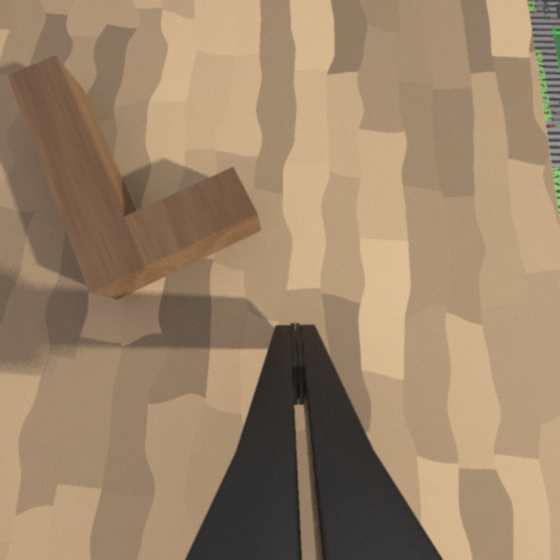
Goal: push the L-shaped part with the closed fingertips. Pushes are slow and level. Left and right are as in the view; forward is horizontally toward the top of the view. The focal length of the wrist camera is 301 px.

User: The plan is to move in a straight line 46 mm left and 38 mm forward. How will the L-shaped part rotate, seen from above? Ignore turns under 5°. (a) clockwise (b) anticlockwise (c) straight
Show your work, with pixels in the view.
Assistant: The push goes from (295, 340) to (176, 241).
In the view, it goes mostly left.
The center of mass is at (119, 190).
The push's line passes through the center of mass.
Pushing left, through the center of mass, slides it with almost no turn.
Answer: c
